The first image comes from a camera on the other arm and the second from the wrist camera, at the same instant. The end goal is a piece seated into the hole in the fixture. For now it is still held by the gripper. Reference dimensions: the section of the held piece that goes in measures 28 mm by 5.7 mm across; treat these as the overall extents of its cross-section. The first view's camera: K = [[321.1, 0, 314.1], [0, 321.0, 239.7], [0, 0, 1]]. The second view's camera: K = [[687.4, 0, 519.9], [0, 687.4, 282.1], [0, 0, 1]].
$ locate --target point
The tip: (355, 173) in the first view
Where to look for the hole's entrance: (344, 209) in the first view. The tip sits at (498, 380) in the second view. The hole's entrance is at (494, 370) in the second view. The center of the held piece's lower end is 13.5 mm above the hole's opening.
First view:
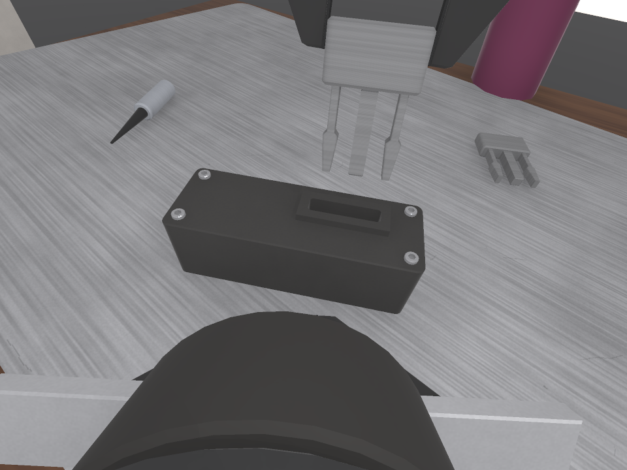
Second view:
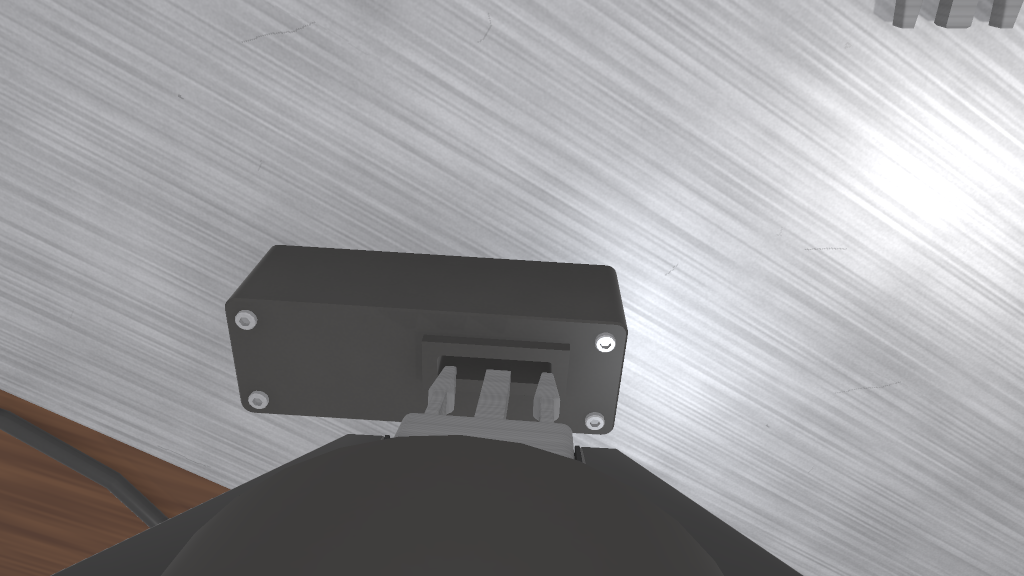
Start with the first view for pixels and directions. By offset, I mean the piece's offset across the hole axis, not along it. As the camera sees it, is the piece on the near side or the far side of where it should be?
the far side
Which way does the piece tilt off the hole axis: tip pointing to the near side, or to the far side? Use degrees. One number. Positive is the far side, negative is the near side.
-15
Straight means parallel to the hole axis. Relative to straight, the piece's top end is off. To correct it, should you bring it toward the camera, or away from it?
toward
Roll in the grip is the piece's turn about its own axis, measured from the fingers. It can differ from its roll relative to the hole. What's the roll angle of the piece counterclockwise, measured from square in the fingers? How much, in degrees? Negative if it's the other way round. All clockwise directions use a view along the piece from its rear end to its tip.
0
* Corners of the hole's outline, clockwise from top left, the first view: (310, 197), (381, 210), (380, 222), (307, 209)
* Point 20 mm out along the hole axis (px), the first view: (352, 169)
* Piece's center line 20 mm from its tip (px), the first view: (365, 119)
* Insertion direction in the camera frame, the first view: [-0.07, 0.64, 0.76]
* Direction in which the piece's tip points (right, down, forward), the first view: [-0.09, 0.82, 0.56]
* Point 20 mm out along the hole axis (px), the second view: (489, 421)
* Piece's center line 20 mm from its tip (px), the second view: (491, 416)
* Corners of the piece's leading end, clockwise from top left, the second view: (444, 365), (553, 373), (551, 396), (443, 388)
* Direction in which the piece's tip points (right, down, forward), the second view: [0.04, -0.22, 0.97]
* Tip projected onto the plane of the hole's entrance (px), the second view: (501, 348)
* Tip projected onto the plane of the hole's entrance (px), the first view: (350, 199)
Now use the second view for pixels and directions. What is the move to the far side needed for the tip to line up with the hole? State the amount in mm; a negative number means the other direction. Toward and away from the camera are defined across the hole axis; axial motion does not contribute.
+6.7
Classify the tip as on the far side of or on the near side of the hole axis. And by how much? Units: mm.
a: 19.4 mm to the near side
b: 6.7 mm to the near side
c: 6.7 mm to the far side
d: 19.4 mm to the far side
b
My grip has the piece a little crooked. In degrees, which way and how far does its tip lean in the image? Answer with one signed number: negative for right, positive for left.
-2°
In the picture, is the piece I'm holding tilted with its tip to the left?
No
